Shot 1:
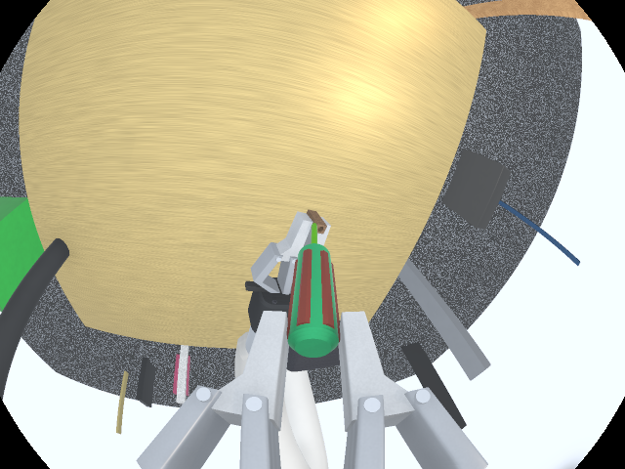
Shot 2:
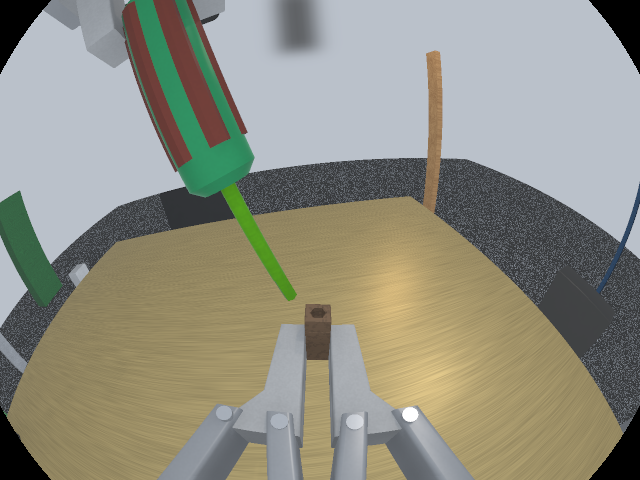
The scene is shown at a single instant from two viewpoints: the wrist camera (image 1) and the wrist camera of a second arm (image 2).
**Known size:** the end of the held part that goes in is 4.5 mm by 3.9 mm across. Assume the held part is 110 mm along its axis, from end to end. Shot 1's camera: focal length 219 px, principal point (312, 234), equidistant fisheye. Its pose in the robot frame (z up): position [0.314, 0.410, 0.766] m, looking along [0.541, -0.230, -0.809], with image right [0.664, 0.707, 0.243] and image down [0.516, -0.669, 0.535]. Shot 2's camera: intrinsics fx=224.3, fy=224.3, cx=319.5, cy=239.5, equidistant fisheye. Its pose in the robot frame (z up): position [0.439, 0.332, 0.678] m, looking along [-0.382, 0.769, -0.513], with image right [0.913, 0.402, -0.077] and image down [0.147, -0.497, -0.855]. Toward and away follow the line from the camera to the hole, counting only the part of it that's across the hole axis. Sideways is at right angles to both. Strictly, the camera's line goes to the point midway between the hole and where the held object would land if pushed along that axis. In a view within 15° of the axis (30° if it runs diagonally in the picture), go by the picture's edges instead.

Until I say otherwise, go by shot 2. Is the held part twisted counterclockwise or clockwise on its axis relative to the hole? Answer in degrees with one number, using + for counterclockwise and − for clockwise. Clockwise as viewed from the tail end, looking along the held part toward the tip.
8

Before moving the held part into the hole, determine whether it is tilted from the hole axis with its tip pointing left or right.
Right

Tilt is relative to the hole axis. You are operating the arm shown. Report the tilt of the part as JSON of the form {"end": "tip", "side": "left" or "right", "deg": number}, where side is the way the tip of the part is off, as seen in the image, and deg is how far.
{"end": "tip", "side": "right", "deg": 21}

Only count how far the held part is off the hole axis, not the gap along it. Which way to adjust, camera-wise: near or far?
Near.
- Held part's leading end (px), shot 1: (314, 225)
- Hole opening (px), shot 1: (321, 229)
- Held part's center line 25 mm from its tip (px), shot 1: (314, 240)
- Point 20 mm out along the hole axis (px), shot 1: (330, 243)
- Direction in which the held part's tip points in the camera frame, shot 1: [0.01, -0.46, 0.89]
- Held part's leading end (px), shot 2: (291, 296)
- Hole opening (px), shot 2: (317, 311)
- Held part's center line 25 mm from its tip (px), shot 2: (256, 239)
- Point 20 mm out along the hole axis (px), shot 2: (318, 265)
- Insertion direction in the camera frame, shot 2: [-0.01, 0.86, 0.51]
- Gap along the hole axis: 3 mm
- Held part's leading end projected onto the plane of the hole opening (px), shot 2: (292, 302)
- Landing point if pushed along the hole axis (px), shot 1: (313, 223)
